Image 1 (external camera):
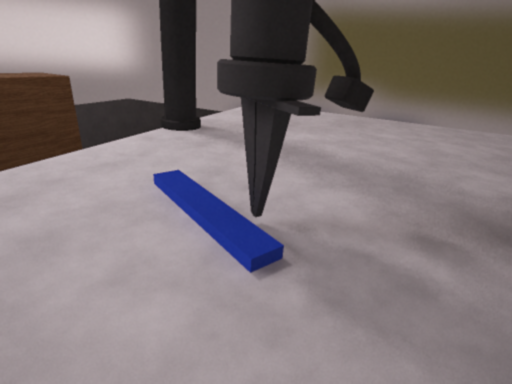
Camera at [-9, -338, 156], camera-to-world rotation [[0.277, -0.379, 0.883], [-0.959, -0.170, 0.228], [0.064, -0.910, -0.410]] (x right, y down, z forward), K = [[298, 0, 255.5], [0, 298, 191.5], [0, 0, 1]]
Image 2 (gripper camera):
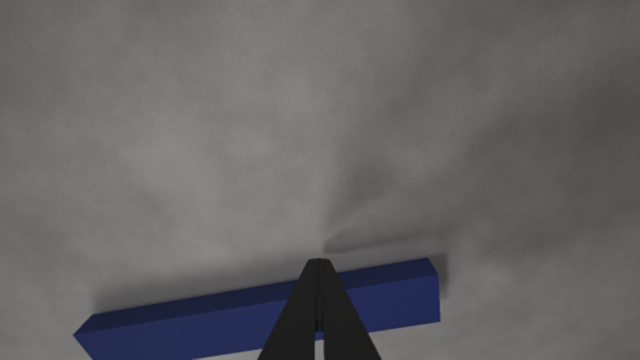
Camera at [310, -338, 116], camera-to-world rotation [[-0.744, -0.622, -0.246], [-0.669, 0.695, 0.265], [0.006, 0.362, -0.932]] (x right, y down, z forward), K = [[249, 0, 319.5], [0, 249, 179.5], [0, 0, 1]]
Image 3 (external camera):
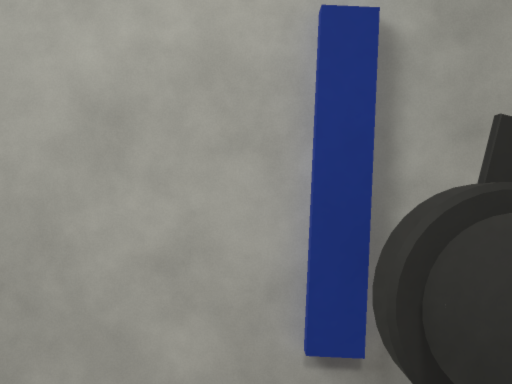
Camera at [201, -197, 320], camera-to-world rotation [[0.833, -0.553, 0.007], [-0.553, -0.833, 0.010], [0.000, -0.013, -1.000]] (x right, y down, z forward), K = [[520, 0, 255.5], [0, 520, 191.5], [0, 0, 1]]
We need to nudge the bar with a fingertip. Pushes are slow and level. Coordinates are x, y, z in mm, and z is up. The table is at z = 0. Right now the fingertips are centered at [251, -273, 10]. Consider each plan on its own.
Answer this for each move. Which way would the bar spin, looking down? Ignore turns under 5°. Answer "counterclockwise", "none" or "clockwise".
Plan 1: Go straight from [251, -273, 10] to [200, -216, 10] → clockwise
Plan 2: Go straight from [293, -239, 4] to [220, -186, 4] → counterclockwise
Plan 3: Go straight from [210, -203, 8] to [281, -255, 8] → counterclockwise
